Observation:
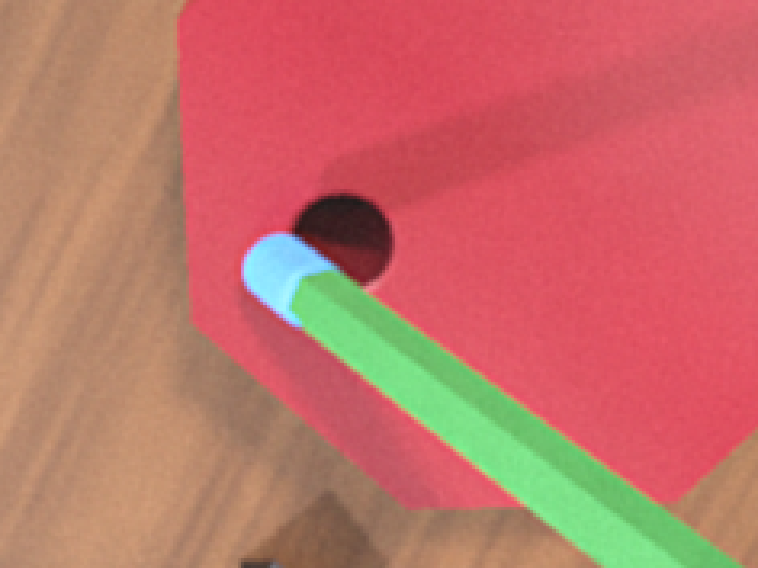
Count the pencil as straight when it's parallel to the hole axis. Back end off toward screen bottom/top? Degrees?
Toward screen bottom, 9°
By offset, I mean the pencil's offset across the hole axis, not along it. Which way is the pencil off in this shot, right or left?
It's off to the left.
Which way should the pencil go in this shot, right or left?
It should go right.
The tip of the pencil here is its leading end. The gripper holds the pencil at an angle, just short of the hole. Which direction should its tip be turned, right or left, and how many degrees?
Right, 25 degrees
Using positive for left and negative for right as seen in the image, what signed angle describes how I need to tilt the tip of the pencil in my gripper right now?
-25°
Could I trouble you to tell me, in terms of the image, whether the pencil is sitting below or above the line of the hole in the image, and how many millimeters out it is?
Above, 1 mm
